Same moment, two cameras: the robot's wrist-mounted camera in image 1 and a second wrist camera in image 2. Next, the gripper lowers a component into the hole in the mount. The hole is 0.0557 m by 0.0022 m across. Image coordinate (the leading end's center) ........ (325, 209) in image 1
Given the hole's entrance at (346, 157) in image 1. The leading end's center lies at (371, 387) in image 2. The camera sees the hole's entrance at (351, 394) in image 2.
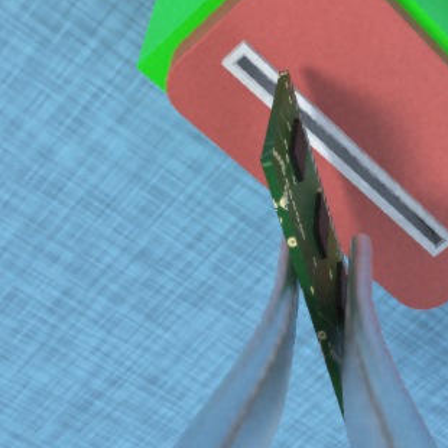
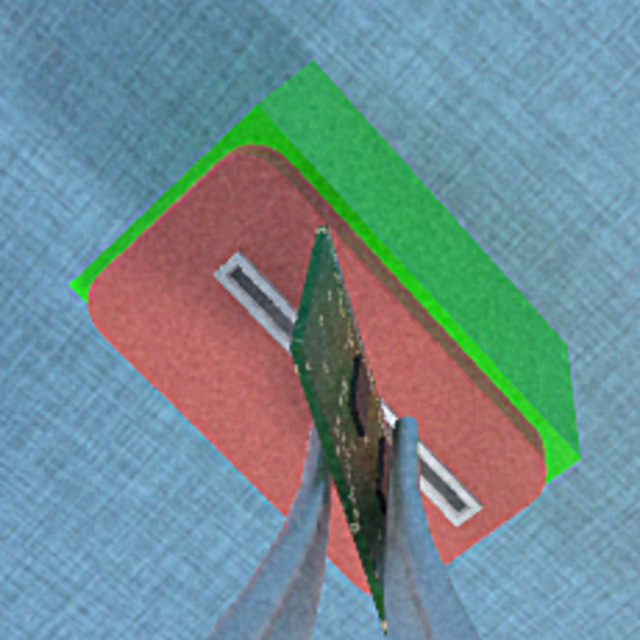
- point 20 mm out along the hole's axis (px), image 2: (334, 448)
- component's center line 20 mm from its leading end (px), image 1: (322, 263)

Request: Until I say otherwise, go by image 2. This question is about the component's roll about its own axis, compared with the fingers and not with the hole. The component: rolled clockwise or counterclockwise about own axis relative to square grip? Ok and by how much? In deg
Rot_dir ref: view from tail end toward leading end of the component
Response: 18.7° counterclockwise
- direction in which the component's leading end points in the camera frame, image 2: [0.03, -0.47, 0.88]
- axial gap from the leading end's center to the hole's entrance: 9.3 mm

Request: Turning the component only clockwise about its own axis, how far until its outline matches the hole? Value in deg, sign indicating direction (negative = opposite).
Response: -28.2

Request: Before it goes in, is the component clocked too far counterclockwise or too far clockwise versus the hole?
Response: clockwise
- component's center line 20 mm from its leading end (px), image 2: (365, 457)
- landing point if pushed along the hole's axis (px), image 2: (378, 365)

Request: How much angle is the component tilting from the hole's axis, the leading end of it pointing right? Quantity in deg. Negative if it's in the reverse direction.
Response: -5.5

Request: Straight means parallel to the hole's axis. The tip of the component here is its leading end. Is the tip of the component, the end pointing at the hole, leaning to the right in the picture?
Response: No
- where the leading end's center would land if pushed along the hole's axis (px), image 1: (323, 183)

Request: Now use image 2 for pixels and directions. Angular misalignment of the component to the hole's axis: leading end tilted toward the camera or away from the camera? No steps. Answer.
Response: toward

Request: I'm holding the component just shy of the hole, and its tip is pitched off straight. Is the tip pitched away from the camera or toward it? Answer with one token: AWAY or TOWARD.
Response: TOWARD

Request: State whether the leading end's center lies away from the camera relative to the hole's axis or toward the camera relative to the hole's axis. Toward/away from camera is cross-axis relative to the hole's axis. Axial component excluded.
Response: toward

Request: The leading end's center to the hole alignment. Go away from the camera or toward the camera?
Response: away

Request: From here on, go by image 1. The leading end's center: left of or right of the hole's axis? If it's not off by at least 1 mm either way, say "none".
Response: left

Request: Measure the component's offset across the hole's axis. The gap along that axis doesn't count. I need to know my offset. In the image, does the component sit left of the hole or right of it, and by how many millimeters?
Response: Left of it, 4.8 mm
